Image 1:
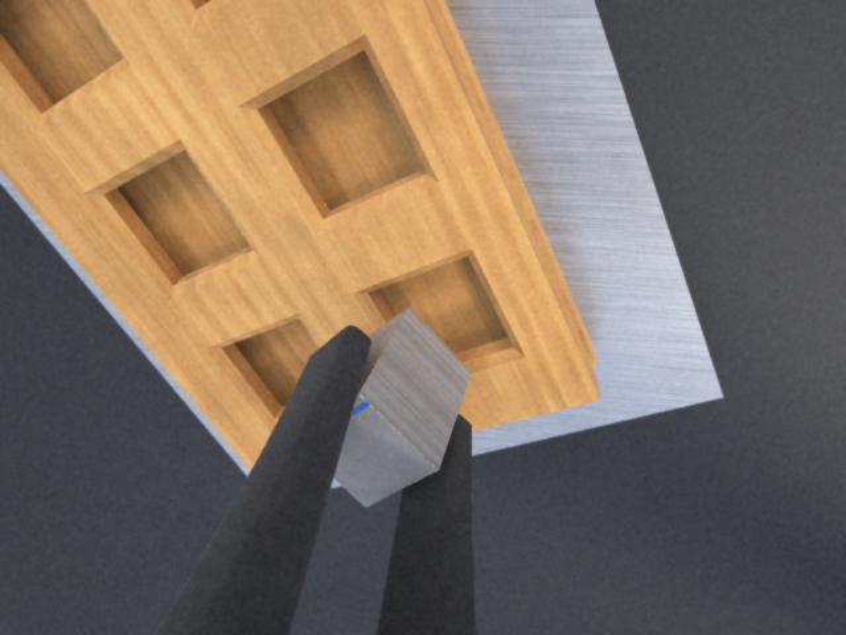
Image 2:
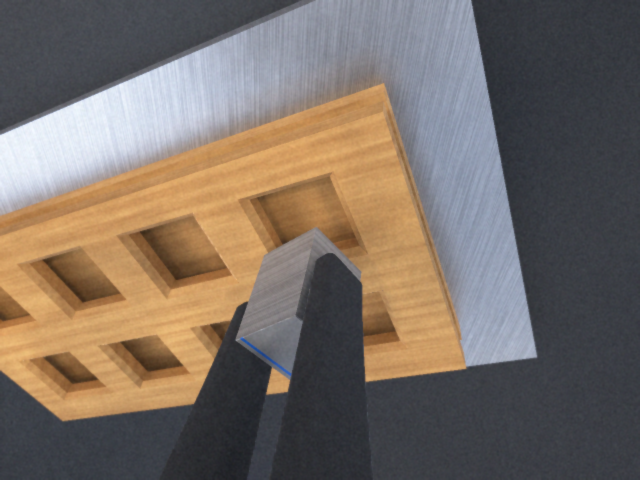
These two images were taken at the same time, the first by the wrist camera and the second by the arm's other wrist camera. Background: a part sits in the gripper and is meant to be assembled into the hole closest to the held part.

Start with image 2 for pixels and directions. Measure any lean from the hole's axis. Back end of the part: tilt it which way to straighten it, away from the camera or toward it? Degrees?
Toward the camera, 5°
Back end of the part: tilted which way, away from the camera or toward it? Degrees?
Away from the camera, 5°
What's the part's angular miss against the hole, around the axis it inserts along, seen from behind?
17 degrees counterclockwise
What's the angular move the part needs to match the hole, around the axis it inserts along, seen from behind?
17 degrees clockwise
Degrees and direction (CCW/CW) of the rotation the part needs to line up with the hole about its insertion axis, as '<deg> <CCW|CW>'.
17 CW
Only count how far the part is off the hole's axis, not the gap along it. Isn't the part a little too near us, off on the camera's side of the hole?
No
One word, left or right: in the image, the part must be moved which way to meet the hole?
left
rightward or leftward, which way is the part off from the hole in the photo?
rightward
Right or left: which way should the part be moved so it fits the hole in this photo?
left
